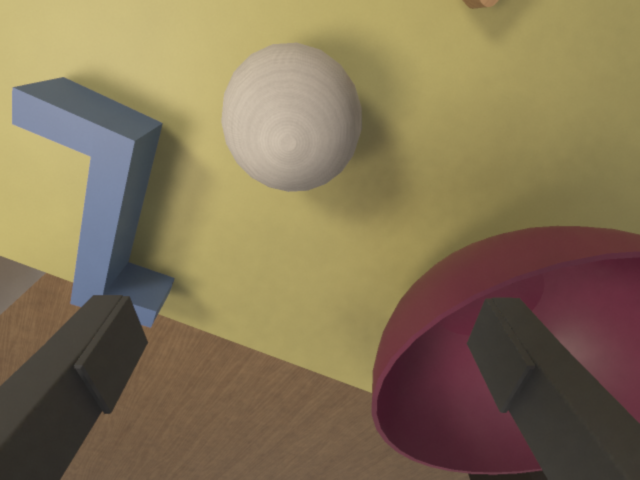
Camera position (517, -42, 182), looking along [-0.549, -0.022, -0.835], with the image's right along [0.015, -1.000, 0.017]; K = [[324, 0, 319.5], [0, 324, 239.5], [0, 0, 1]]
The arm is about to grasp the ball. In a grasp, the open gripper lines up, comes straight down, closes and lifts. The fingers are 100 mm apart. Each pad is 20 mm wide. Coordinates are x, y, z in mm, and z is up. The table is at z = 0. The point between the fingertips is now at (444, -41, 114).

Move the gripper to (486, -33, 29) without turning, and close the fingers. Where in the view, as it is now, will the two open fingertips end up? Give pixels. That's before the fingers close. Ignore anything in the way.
(179, 107) and (404, 112)

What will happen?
It's held firmly, and lifts cleanly.

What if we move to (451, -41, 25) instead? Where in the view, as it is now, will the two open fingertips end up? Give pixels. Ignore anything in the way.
(213, 177) and (407, 180)

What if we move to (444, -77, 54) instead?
(279, 219) and (497, 222)

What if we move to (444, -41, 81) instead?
(179, 254) and (439, 256)

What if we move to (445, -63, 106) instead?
(218, 296) and (531, 298)
